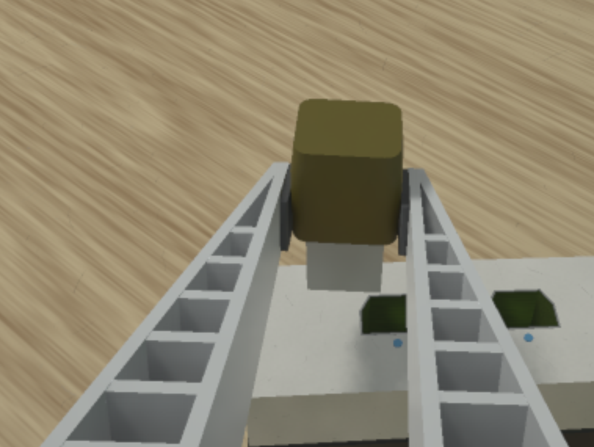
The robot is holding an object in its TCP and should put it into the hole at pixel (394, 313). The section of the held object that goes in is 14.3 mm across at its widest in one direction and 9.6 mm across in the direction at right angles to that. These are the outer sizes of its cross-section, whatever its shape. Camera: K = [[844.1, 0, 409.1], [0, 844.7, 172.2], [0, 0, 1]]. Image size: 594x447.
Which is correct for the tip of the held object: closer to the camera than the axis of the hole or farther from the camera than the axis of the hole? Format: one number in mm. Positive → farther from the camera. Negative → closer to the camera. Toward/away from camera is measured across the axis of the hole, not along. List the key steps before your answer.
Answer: Tip at [345, 272], hole at [394, 313]
Gap along the axis ≈ 18.4 mm
Pushed straight in, it lands at [344, 328]
Its miss has a component of 16.4 px closer to the camera
Scale that way ≈ 3.78 px/mm
Offset = 16.4 / 3.78 = 4.3 mm
So: -4.3
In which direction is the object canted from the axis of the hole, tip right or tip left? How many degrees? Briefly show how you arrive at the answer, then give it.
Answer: Tip at [345, 272]
30 mm back along its center line: [348, 162]
If it were straight, that would be at [347, 162]
The difference has a component of 1.0 px right
At about 5.74 px/mm, that's 1.0 / 5.74 = 0.2 mm
Its tail end leans asin(0.2 / 30) = 0° that way
So: 0°
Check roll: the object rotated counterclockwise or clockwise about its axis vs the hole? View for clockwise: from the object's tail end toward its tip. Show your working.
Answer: Across its tip, its midline runs from [309, 271] to [381, 274]
Matched to the hole, that would run from [309, 273] to [381, 271]
So it's rolled about 5° clockwise
So: Clockwise
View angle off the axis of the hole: 37°
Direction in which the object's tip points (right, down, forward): [-0.07, 0.72, 0.69]
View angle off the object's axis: 40°
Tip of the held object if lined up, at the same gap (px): [399, 258]
